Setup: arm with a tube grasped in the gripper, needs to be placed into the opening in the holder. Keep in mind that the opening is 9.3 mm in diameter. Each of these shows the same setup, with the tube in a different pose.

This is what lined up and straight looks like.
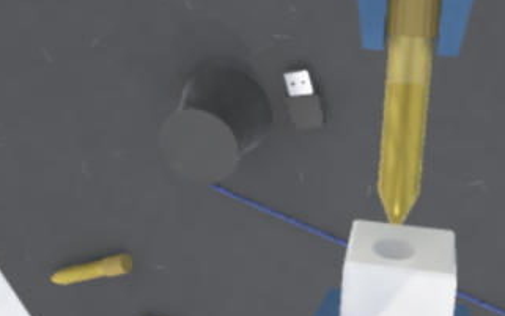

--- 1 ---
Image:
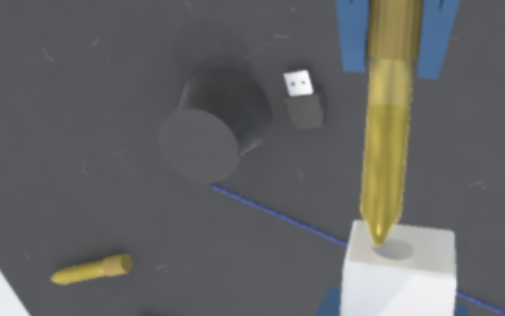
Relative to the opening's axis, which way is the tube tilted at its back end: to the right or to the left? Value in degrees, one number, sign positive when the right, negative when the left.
0.0

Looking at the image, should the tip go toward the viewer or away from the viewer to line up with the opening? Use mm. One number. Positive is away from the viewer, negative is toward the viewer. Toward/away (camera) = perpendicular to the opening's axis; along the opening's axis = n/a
+2

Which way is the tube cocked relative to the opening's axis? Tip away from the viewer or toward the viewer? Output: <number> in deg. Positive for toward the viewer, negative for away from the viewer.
0.0
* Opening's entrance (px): (393, 249)
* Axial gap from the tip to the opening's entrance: 1 mm

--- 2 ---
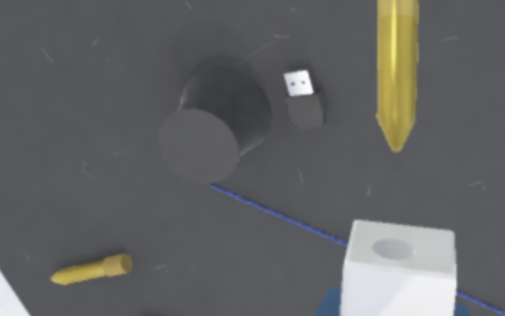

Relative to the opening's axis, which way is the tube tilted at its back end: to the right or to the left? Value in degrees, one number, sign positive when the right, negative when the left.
-3.7

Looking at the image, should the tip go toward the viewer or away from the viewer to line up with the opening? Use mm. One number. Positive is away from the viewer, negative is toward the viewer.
-13

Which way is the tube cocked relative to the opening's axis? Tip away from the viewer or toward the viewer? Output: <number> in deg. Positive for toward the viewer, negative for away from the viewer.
-4.8
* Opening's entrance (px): (393, 249)
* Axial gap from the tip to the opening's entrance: 18 mm

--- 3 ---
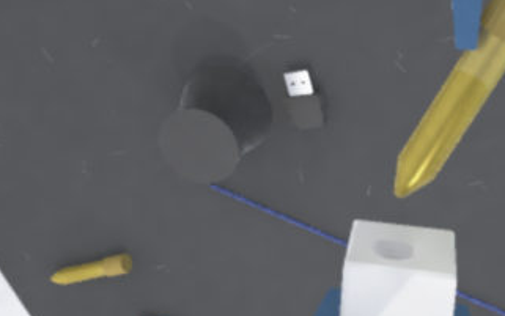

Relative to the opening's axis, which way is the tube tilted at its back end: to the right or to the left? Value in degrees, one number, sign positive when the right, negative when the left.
+24.4

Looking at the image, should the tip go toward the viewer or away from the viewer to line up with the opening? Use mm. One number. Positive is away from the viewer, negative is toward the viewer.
-4

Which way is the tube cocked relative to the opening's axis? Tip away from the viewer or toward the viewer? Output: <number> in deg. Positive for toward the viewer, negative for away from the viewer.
-6.5
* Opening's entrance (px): (393, 249)
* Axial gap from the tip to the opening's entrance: 11 mm

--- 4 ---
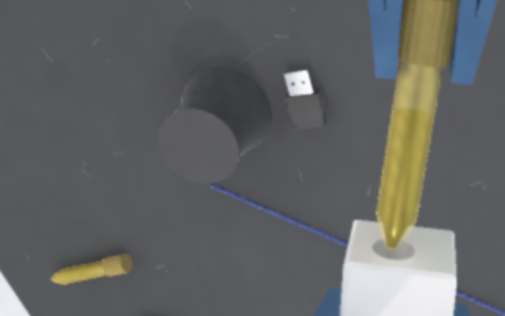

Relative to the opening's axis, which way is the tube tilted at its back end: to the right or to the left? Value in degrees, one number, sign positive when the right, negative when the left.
+4.0

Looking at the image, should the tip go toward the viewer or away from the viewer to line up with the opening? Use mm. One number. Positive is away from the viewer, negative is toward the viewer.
+2

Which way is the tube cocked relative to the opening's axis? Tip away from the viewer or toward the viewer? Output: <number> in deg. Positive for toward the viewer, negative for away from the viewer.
-0.2
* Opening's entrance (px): (393, 249)
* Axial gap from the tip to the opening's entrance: 1 mm

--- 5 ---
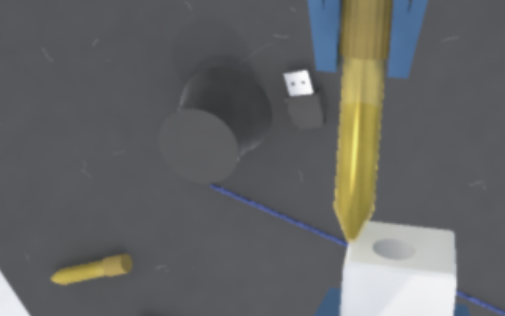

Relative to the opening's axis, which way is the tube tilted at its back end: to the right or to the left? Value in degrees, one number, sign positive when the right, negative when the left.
+0.1

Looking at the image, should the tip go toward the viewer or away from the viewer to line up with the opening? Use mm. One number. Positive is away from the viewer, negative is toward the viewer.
-2

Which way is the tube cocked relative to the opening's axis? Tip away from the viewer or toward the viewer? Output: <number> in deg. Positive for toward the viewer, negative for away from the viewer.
+0.2
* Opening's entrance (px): (393, 249)
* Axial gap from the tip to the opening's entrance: 0 mm

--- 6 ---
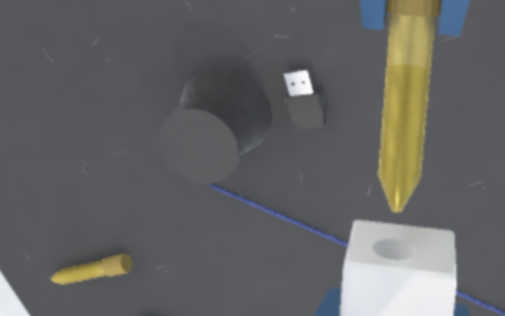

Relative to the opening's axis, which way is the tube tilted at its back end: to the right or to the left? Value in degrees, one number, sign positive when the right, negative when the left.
0.0

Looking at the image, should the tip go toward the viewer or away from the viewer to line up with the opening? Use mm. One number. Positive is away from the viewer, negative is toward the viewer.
+3

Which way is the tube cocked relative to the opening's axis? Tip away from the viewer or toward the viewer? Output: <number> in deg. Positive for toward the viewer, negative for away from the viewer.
0.0
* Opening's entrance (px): (393, 249)
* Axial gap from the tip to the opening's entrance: 10 mm

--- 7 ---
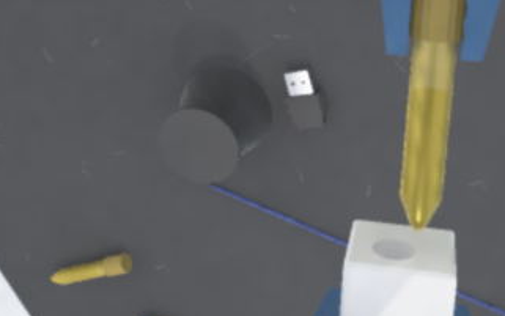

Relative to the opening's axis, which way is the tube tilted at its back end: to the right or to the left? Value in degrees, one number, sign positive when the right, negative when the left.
-0.1

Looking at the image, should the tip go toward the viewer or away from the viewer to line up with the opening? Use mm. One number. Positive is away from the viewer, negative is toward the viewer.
0

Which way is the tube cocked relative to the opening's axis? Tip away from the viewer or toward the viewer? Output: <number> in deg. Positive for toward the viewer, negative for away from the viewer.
0.0
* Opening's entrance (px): (393, 249)
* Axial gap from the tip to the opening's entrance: 5 mm
